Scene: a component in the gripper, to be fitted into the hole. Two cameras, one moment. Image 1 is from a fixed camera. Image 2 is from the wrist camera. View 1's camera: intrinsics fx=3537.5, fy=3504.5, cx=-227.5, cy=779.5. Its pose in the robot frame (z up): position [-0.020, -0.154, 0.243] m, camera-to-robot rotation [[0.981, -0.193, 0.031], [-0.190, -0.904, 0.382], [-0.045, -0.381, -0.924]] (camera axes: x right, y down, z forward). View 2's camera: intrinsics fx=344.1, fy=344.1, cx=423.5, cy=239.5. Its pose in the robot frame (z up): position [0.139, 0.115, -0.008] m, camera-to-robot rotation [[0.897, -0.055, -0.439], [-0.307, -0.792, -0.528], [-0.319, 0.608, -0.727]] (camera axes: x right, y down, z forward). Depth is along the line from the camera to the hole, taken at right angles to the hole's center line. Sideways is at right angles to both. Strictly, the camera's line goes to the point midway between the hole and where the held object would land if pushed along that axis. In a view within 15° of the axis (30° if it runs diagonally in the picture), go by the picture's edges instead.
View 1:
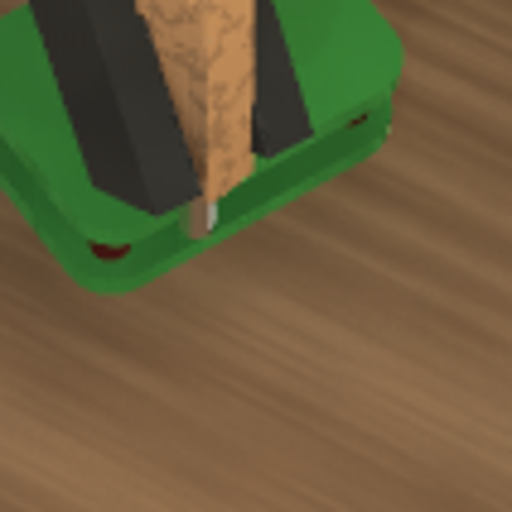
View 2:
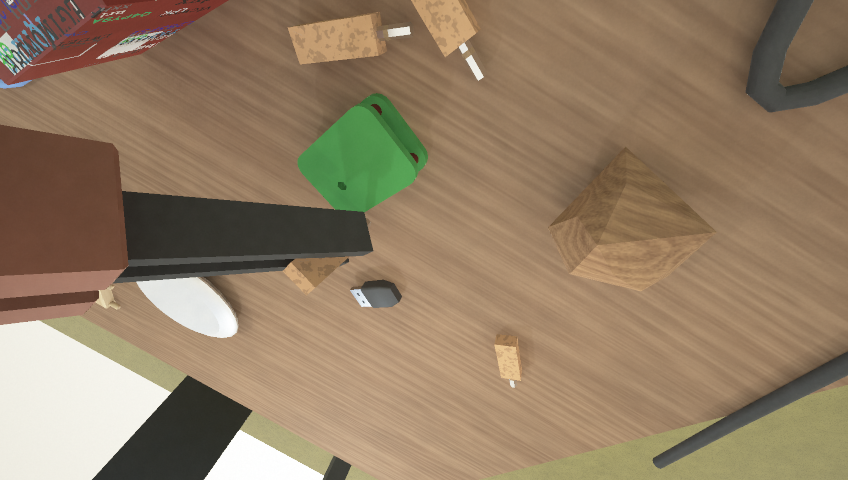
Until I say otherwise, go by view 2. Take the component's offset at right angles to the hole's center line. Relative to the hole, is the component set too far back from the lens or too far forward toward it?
Too far back from the lens, 5.7 mm.
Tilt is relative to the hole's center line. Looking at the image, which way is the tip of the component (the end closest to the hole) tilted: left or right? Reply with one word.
right
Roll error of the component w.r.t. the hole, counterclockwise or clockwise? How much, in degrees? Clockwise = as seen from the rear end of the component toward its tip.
Can't tell exactly from this view: somewhere between 13 degrees clockwise and 19 degrees counterclockwise. I'd look again from closer, or from another side.
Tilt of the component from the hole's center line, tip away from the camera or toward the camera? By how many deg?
3 degrees away
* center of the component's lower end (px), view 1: (196, 226)
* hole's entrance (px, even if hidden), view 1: (123, 112)
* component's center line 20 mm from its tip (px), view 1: (194, 111)
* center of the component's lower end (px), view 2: (367, 222)
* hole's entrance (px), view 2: (342, 186)
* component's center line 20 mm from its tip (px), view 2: (339, 245)
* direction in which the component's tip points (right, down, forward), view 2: [0.40, -0.48, 0.78]
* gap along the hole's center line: 1.0 mm
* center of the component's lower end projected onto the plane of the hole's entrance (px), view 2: (368, 220)
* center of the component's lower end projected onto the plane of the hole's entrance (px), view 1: (196, 231)
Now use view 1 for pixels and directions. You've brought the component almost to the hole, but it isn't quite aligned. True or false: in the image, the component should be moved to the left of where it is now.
True
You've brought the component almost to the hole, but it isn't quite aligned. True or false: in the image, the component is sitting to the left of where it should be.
False
